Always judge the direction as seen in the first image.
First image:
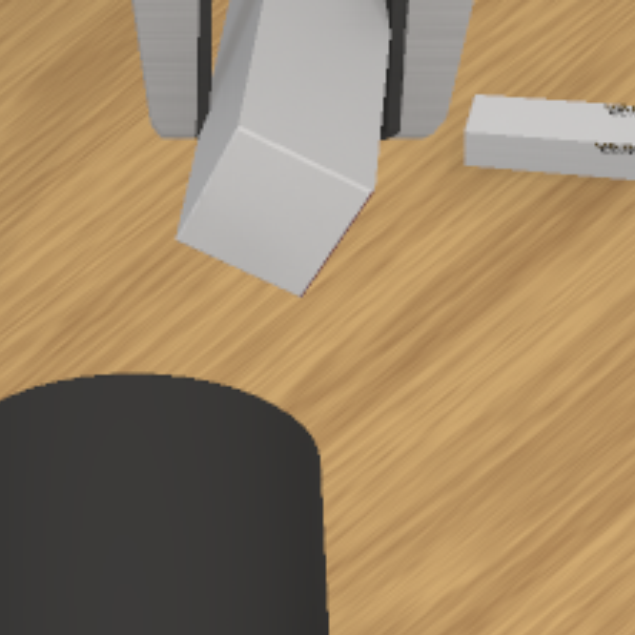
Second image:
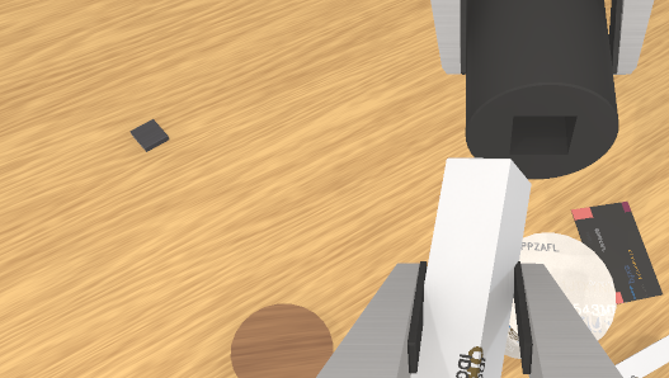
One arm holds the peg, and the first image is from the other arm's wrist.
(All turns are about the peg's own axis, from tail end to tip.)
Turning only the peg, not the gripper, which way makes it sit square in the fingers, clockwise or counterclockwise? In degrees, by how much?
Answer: Counterclockwise, 22 degrees

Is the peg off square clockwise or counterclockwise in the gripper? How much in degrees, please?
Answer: Clockwise, 22 degrees
